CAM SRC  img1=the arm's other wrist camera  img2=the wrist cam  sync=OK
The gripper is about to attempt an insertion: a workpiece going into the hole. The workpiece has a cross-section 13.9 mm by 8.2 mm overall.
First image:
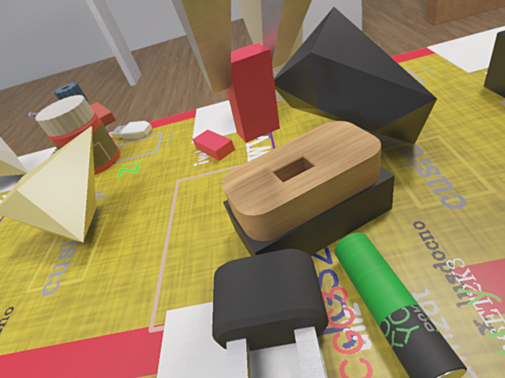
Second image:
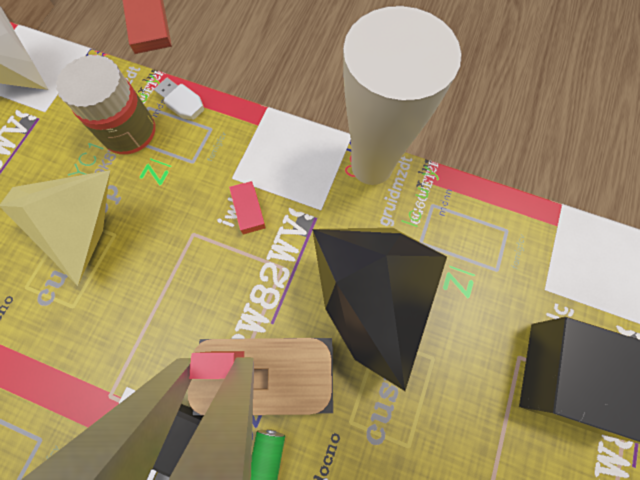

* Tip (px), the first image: x=258, y=130
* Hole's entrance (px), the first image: x=293, y=168
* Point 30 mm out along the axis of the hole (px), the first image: x=278, y=98
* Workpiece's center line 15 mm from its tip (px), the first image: x=251, y=93
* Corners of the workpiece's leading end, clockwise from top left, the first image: x=236, y=132, x=269, y=119, x=280, y=128, x=245, y=143
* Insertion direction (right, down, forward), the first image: [0.24, 0.73, 0.64]
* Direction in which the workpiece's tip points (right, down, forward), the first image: [0.17, 0.71, 0.68]
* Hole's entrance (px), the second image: x=251, y=379
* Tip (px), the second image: x=226, y=361
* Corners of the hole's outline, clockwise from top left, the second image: x=235, y=369, x=268, y=369, x=267, y=389, x=234, y=389
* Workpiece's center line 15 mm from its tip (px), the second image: x=219, y=363
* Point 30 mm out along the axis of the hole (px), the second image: x=238, y=381
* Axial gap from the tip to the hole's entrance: 17.9 mm
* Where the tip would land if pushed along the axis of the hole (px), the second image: x=235, y=362
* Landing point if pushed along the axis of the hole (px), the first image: x=268, y=168
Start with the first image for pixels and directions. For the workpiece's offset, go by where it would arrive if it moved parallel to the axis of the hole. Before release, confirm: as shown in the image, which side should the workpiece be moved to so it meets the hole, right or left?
Right
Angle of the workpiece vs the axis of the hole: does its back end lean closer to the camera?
Yes
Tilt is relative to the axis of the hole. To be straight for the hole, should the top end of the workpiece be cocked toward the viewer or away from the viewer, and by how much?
Away from the viewer, 2°
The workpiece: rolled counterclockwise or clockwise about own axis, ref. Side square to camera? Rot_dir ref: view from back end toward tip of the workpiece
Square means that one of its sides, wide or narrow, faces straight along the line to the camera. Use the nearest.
Counterclockwise
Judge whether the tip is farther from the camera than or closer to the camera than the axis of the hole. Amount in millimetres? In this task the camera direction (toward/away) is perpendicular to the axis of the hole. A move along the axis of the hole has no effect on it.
3.9 mm farther
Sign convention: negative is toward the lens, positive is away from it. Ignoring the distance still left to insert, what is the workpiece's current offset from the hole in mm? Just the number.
3.9
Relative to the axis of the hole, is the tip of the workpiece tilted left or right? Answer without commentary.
Left
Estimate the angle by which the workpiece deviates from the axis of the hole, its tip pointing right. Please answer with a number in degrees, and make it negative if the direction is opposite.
-4
